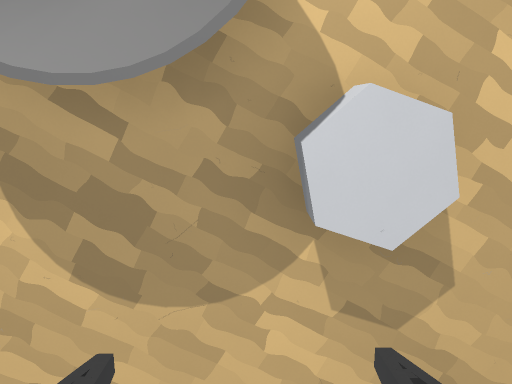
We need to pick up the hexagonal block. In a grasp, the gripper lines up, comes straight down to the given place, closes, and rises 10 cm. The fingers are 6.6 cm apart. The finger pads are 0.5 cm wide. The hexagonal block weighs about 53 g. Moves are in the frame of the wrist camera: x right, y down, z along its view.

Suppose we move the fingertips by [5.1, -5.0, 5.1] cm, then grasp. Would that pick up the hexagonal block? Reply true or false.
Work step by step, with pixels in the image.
Open fingertips: [297, 172] and [468, 170]
Their height above the table: 1.9 cm
Way in: clear.
The fingers overlap it by 0.3 cm from their tips.
Width at the pads: 5.7 cm
Once gripped, the pads press on it about 10° from head-on.
Weight: about 53 g
Center of mass: [372, 166], 0.2 cm horizontally from the middle of where it's gripped
The pads can hold that.
Answer: true
